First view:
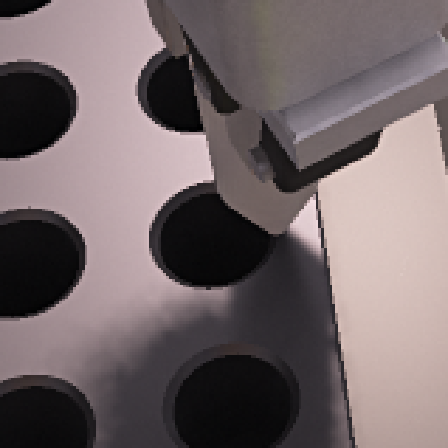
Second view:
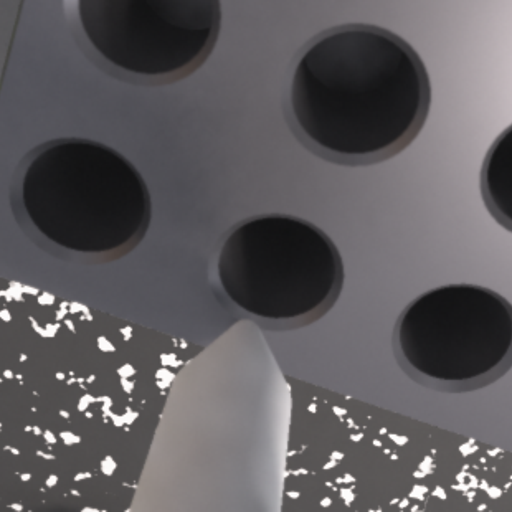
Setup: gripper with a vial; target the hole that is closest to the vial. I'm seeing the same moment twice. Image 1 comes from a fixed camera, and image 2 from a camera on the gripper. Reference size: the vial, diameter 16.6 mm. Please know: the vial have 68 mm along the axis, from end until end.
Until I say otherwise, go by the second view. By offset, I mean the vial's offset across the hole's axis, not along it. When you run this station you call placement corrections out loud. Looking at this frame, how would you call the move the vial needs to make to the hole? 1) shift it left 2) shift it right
2

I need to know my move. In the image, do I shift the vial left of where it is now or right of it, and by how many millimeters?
Right of it, 2.9 mm

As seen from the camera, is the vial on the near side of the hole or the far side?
far

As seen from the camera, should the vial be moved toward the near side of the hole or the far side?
near
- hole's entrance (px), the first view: (213, 233)
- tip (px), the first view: (276, 223)
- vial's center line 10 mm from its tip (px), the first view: (271, 190)
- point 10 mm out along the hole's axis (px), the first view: (205, 201)
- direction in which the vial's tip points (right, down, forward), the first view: [-0.05, 0.55, 0.83]
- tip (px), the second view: (246, 330)
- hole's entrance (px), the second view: (275, 274)
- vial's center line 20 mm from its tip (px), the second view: (224, 430)
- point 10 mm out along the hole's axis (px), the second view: (269, 313)
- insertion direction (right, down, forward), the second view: [0.01, -0.33, 0.94]
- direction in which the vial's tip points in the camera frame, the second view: [0.01, -0.34, 0.94]
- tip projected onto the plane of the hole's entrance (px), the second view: (247, 324)
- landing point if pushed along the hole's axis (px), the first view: (277, 228)

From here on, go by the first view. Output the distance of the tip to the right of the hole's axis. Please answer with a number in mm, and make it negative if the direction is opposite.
10.3
